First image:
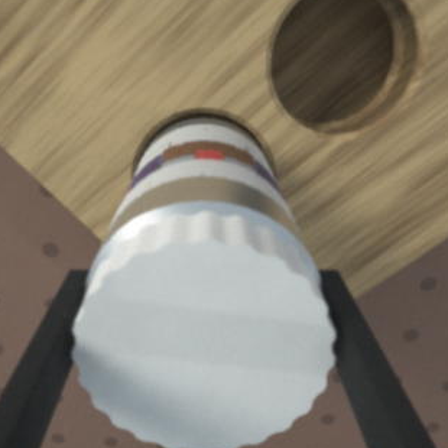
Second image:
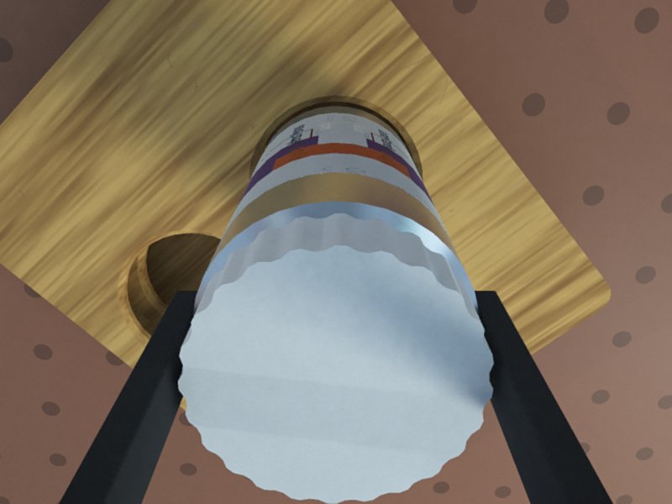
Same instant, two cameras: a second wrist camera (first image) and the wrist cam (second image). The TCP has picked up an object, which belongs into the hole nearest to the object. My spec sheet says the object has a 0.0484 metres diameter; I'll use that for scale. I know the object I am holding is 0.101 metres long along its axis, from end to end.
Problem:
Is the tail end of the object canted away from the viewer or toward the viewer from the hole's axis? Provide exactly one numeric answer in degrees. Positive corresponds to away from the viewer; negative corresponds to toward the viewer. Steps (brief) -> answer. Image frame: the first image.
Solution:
If it were straight, the object would be seen about 18° from end-on
It's seen about 18° from end-on
Its tail end leans 18 - 18 = 0°
Answer: 0
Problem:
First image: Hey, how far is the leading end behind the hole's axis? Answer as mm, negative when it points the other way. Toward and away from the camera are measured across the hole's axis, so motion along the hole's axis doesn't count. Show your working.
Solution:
The first image: leading end at (203, 183), hole at (203, 182)
The second image: leading end at (335, 184), hole at (335, 184)
Let g be the gap along the axis, d the offset away from the first image's camera, and s the offset to the right in the first image
s ≈ 0.0 mm
In the first image it looks 0.3 mm out along the axis: 0.3 g + 0.95 d = 0.3
In the second image it looks -0.2 mm out along the axis: 0.3 g - 0.95 d - 0.02 s = -0.2
Solving: g = 0.2 mm, d = 0.3 mm
Answer: 0.3
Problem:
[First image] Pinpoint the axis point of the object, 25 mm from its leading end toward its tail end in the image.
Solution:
(203, 206)
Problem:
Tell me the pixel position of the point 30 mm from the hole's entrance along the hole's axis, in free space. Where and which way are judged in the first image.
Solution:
(203, 211)
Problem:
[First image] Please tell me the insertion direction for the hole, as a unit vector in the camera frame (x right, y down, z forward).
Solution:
[0.00, -0.41, 0.91]
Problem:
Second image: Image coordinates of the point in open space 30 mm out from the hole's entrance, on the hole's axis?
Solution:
(336, 218)
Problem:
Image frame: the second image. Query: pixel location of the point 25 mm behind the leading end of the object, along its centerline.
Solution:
(335, 211)
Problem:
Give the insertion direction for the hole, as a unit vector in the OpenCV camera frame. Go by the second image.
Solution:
[0.00, -0.41, 0.91]
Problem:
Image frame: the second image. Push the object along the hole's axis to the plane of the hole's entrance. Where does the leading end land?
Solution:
(335, 183)
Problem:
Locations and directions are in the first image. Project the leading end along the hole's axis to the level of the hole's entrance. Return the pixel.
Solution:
(203, 182)
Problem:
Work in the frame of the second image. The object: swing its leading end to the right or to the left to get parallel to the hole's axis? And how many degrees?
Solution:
0°
